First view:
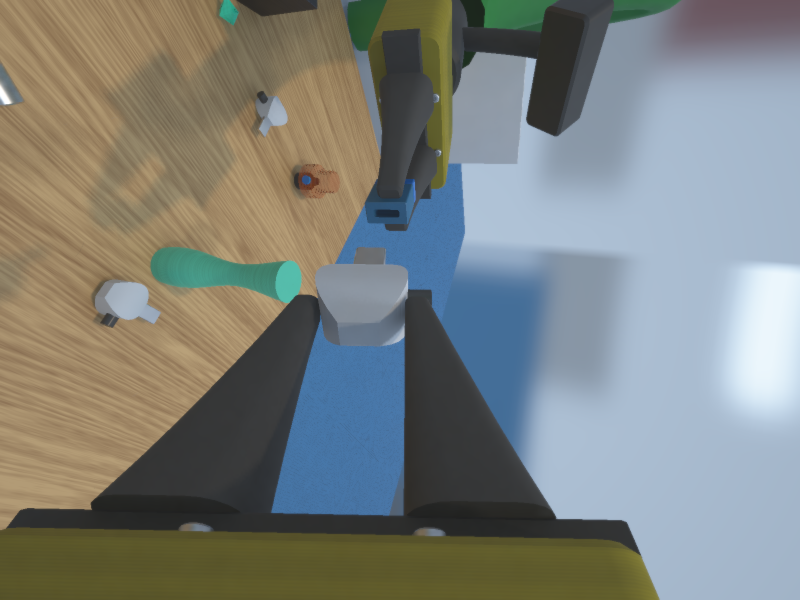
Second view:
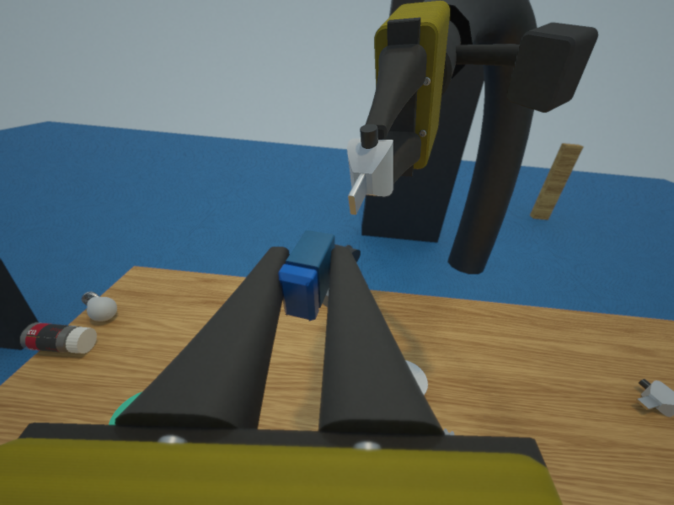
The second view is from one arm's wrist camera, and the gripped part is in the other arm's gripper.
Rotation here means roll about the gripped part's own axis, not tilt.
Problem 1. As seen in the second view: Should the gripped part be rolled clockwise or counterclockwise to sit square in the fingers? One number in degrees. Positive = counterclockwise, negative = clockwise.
0
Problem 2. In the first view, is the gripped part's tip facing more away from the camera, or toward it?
Away
